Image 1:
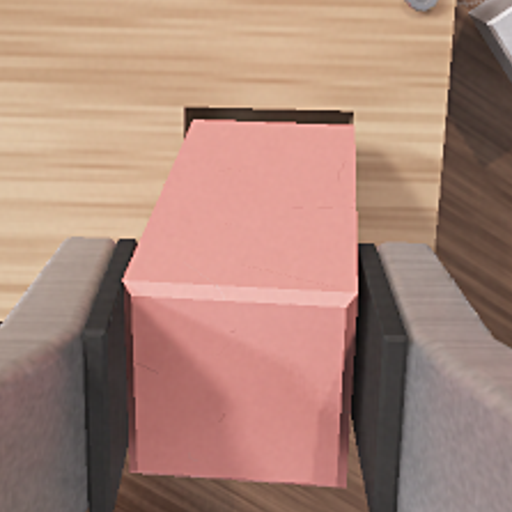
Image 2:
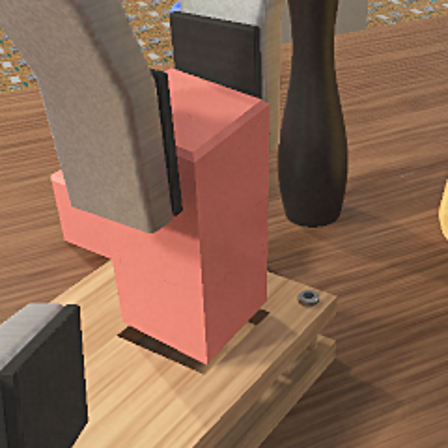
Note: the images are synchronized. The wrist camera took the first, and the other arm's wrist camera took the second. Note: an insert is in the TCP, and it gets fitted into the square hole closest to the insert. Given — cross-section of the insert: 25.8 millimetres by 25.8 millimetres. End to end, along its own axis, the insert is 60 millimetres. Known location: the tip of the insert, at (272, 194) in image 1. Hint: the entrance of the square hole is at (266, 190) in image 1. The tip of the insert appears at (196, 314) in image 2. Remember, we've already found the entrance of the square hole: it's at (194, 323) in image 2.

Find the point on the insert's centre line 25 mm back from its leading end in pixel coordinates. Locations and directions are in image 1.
(260, 260)
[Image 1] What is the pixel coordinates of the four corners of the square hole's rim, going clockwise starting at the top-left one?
(184, 106), (354, 111), (344, 270), (182, 266)
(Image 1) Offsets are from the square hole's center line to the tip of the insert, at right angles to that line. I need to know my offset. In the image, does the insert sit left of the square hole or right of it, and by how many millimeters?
Right of it, 1.0 mm
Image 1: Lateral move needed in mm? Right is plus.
-1.0 mm
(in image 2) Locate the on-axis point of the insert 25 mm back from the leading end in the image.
(190, 238)
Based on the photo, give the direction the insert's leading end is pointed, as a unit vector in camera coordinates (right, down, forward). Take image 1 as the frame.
[0.11, -0.38, 0.92]
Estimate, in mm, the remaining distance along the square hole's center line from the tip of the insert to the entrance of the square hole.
2.4 mm
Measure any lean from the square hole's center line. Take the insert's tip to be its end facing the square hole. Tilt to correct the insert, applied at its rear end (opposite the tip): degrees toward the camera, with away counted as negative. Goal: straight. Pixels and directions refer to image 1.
6°
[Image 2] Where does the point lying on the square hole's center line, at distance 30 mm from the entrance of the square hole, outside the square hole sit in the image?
(183, 223)
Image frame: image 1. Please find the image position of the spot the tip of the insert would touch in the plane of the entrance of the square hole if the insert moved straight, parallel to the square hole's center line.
(272, 190)
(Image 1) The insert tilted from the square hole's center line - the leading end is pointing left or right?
right
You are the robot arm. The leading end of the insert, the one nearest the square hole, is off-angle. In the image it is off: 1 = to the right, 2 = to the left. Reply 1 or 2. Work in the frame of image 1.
1
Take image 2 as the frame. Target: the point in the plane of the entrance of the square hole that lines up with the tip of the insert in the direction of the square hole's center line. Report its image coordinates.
(197, 321)
